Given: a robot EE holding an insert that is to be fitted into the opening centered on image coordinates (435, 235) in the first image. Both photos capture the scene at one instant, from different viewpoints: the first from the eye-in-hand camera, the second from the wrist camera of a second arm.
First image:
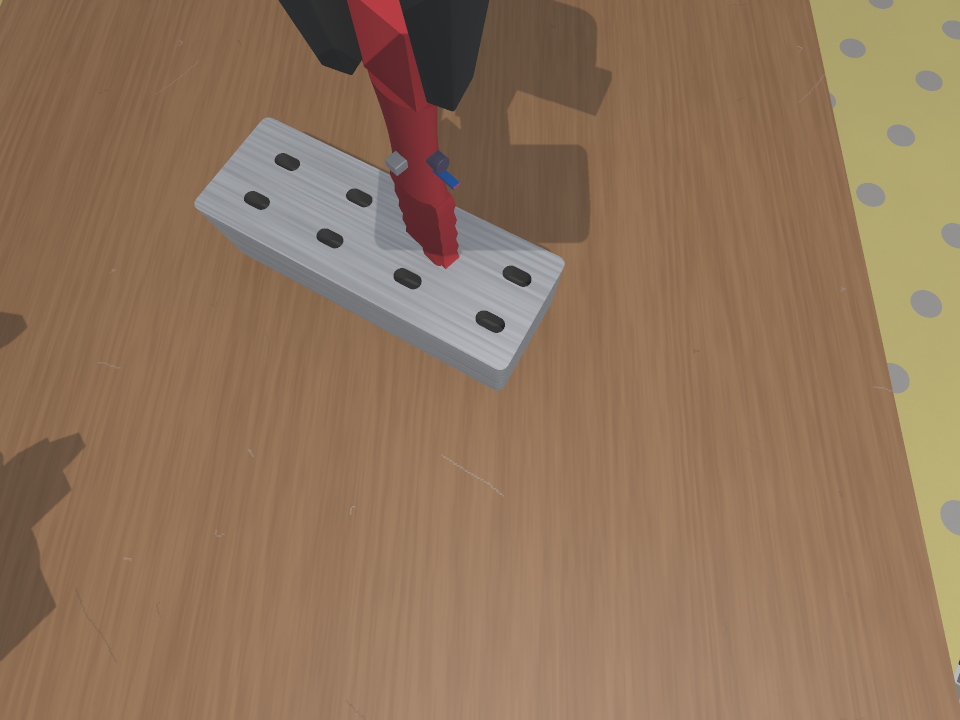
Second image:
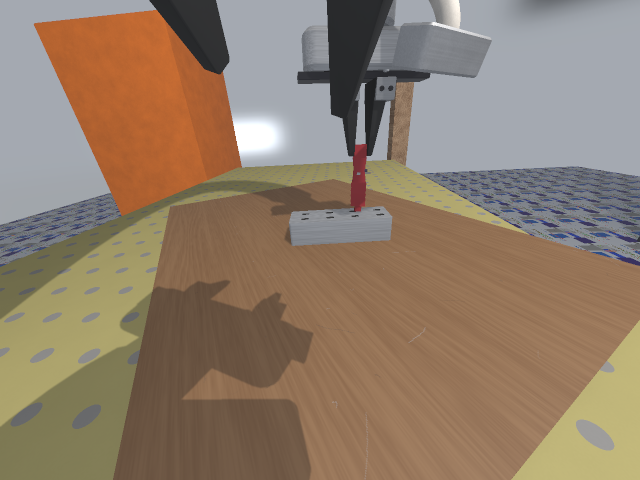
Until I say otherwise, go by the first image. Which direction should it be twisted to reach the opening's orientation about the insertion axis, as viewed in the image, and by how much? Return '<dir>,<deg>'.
counterclockwise,16

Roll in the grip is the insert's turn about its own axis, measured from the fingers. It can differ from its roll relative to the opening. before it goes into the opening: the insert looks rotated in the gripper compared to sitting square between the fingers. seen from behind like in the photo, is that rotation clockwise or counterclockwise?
clockwise

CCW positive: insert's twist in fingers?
-22°

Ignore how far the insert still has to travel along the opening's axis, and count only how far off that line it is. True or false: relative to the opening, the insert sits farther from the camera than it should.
False

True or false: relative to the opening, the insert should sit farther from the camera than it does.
True
